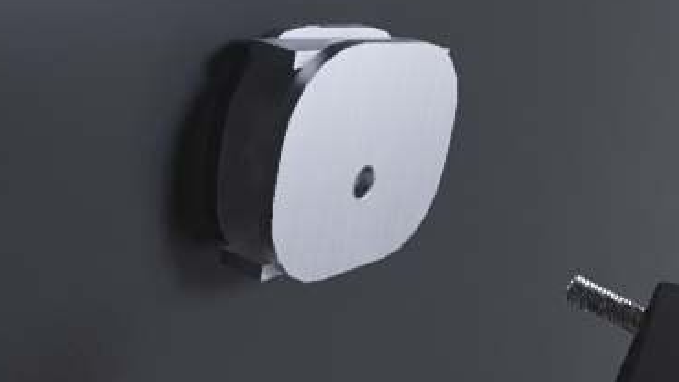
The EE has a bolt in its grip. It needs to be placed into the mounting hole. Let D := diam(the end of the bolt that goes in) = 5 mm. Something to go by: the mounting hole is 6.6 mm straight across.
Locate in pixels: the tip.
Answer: [571, 288]
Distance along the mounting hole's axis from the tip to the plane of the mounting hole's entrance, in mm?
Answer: 50 mm
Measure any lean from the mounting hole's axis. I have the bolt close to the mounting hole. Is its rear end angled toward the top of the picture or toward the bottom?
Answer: Bottom
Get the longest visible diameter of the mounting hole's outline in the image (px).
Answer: 34
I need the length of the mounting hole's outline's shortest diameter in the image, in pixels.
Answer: 18
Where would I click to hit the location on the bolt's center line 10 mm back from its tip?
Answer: [624, 314]
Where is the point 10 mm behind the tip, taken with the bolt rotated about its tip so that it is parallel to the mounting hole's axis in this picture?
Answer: [625, 309]
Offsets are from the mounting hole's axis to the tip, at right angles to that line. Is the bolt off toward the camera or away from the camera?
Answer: toward the camera
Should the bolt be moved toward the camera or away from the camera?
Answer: away from the camera
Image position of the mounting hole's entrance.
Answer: [364, 183]
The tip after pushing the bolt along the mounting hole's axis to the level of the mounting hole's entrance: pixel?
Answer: [335, 197]
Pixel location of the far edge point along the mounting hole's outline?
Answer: [372, 186]
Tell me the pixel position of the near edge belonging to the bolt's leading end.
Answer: [567, 287]
